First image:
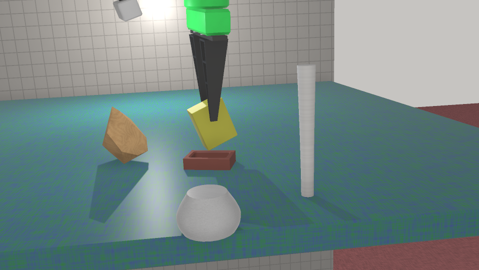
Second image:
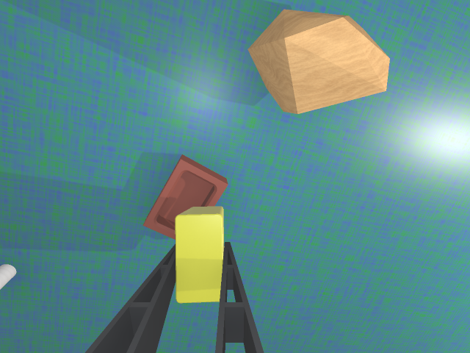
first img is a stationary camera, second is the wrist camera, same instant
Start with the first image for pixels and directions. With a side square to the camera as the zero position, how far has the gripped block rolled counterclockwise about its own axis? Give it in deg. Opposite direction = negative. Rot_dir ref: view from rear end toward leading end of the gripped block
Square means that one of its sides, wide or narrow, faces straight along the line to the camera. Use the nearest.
11

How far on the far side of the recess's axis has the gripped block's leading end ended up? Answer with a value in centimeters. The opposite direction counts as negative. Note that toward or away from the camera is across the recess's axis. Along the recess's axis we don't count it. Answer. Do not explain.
2.38

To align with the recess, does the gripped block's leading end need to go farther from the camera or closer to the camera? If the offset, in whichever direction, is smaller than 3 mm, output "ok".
closer

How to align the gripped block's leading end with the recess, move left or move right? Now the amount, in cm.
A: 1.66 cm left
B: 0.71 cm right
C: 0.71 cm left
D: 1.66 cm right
A

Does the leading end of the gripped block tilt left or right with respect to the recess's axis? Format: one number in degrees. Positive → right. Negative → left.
19

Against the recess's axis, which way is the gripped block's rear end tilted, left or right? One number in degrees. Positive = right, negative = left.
-19

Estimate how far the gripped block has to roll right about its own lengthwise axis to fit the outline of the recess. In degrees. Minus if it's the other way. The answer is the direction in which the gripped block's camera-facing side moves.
-31

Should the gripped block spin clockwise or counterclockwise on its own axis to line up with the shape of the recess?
clockwise

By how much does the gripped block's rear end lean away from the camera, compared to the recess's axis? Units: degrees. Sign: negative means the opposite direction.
-11

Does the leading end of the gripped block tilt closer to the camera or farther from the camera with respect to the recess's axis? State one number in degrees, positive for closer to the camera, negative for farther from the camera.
-11
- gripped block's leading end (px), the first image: (220, 140)
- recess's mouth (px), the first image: (209, 154)
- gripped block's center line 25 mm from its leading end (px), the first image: (214, 126)
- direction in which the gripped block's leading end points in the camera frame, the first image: [0.36, 0.84, 0.40]
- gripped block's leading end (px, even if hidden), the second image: (207, 236)
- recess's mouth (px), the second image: (185, 205)
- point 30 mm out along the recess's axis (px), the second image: (182, 223)
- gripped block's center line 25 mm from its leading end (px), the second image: (204, 243)
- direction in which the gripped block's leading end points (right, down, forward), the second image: [-0.04, 0.05, 1.00]
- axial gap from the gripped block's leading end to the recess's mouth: 1.37 cm
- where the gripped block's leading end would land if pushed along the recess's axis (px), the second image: (207, 228)
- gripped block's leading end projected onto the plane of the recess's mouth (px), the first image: (220, 149)
